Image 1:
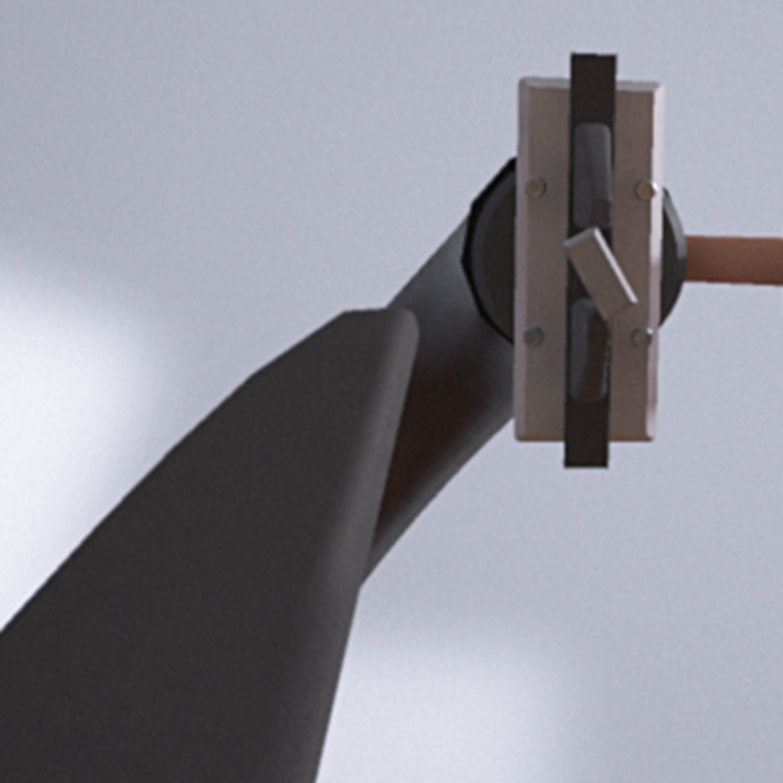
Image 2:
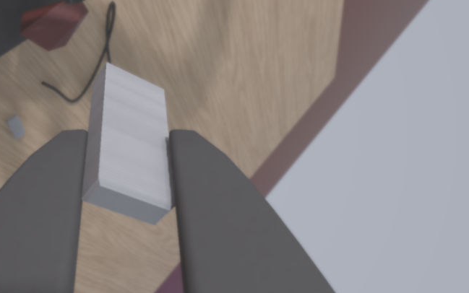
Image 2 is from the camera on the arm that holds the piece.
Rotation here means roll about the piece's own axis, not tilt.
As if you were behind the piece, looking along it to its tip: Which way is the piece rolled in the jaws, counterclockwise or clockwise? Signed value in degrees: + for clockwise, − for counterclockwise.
30
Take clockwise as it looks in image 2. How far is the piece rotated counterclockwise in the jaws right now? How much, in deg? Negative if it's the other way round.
-30
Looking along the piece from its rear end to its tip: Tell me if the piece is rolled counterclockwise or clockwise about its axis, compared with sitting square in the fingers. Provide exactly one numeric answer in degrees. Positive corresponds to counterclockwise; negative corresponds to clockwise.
-30
